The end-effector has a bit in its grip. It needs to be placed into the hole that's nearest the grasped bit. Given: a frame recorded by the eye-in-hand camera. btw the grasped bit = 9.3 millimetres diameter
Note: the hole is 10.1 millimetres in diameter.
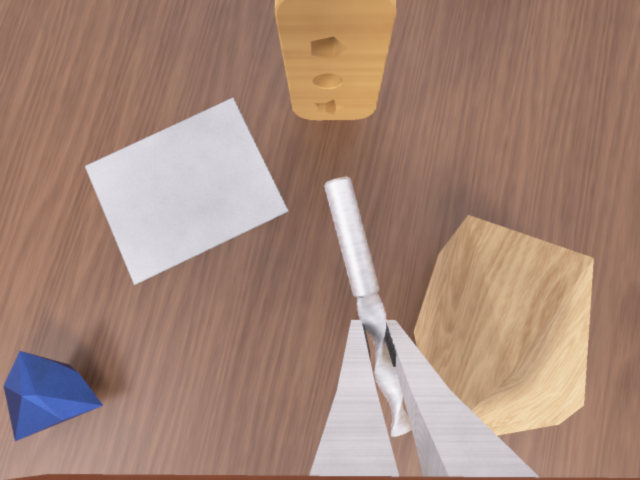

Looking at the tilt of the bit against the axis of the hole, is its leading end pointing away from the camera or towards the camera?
towards
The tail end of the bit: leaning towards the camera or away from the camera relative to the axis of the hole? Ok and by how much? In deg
12.6 degrees away
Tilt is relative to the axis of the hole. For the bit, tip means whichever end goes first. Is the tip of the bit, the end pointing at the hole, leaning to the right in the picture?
No
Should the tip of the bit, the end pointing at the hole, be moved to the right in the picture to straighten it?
Yes
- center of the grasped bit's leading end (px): x=336, y=179
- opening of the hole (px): x=327, y=81
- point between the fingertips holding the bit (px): x=372, y=324
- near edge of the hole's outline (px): x=327, y=74
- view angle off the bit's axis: 85.7 degrees
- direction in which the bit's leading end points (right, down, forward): [-0.26, -0.96, -0.06]
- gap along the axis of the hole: 35.8 mm
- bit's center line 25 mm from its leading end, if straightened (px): x=336, y=252
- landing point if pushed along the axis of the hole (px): x=336, y=81
